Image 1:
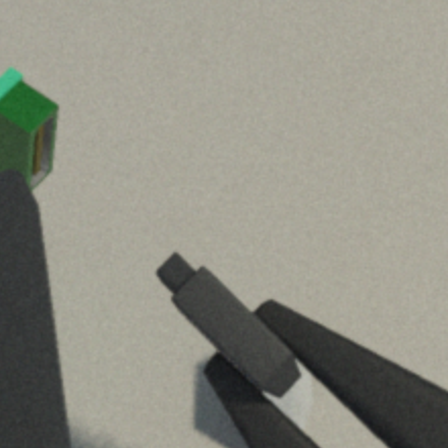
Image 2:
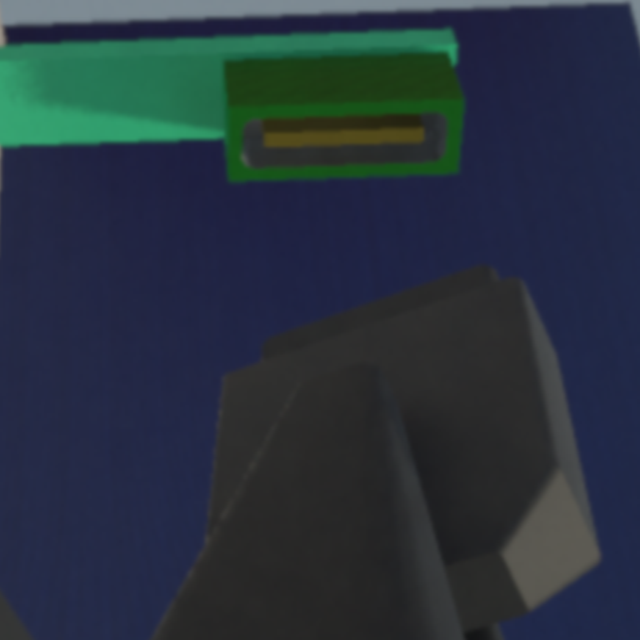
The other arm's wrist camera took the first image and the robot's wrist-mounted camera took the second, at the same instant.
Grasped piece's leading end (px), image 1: x=168, y=267
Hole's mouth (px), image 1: x=41, y=153
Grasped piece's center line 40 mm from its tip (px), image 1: x=276, y=374
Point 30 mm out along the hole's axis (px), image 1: x=129, y=213
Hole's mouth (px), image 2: x=344, y=140
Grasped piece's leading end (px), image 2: x=384, y=327
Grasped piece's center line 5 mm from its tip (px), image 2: x=385, y=352
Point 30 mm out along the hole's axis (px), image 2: x=372, y=273
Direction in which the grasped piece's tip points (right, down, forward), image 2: [0.11, -0.46, 0.88]
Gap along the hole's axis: 47.6 mm
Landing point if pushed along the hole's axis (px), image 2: x=337, y=104
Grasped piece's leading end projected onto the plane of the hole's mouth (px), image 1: x=27, y=169

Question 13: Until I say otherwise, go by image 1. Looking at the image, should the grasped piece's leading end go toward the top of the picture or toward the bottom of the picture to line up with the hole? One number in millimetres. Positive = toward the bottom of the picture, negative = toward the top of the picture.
-5.8

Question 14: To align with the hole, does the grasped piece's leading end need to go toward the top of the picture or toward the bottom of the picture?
Up

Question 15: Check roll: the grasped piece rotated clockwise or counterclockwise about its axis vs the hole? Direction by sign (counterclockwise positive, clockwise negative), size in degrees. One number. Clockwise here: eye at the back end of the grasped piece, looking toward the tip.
24.5

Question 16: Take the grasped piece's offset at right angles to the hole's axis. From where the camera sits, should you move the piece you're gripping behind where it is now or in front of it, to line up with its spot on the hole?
Behind

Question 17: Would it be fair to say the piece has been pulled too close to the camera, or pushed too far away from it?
pulled

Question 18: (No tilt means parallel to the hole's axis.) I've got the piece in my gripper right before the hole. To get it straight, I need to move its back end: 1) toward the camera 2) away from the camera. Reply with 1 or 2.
1

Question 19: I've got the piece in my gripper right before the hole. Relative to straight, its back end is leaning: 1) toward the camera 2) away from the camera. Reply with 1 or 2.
2

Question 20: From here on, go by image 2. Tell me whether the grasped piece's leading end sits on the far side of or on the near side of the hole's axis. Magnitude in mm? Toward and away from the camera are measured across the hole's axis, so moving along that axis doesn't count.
Near side, 6.1 mm

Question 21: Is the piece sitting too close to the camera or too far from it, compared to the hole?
Too close
